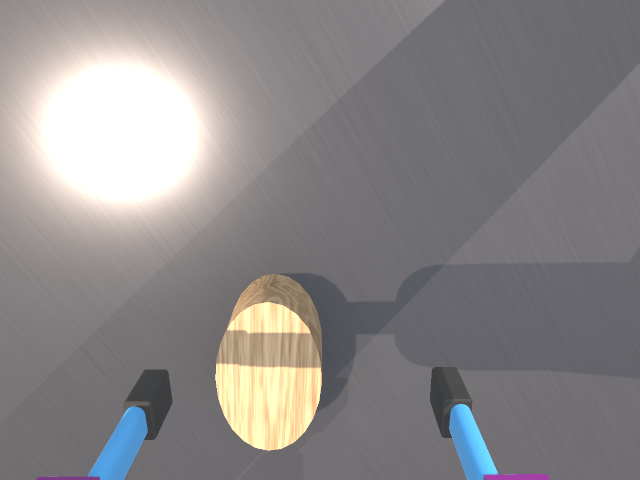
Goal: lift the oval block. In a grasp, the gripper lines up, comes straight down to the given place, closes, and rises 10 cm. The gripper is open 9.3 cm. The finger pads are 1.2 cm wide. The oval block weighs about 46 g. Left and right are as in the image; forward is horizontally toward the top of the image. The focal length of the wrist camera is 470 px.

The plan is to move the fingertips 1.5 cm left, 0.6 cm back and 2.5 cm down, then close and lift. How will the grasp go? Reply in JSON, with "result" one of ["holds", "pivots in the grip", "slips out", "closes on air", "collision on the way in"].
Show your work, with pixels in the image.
Open fingertips: (155, 361) and (380, 359)
Their height above the table: 3.2 cm
Way in: clear.
Between the pads: nothing. They close 0.3 cm short of it.
Answer: {"result": "closes on air"}
